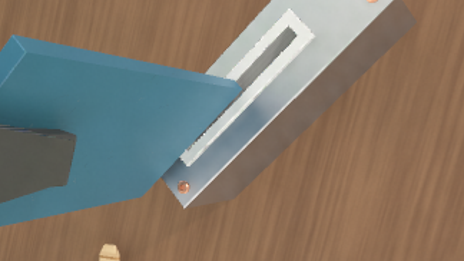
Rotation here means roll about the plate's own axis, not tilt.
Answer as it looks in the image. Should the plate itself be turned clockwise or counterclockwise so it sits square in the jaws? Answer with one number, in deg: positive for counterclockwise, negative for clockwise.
32

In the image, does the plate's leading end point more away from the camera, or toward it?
Away

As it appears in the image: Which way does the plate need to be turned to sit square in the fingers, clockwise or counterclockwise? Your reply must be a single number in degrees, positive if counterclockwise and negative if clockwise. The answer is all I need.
32
